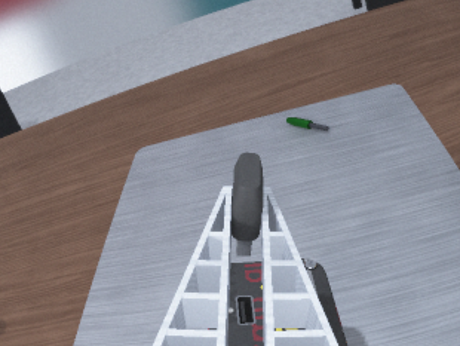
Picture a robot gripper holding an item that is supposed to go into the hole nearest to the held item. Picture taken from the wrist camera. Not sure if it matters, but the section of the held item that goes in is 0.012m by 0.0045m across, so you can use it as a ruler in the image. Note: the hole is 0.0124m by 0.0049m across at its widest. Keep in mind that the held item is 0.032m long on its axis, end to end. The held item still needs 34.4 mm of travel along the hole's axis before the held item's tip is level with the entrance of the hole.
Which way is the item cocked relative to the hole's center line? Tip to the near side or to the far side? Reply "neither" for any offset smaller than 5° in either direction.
Far side
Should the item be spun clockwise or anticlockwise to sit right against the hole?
anticlockwise
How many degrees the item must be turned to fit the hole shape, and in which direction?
5° counterclockwise
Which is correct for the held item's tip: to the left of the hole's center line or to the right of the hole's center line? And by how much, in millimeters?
1 mm left
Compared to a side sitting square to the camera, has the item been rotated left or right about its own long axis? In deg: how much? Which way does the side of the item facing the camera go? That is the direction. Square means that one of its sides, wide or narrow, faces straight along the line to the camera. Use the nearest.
3° right
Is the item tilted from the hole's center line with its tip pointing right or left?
Left
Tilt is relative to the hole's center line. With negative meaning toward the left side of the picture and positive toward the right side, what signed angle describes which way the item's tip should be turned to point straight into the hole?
+3°
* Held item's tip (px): (243, 240)
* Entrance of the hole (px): (245, 309)
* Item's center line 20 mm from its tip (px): (247, 199)
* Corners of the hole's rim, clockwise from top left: (237, 297), (250, 296), (253, 322), (239, 323)
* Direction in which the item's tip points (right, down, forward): [-0.05, 0.75, 0.66]
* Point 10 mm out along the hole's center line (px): (245, 291)
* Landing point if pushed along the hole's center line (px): (243, 309)
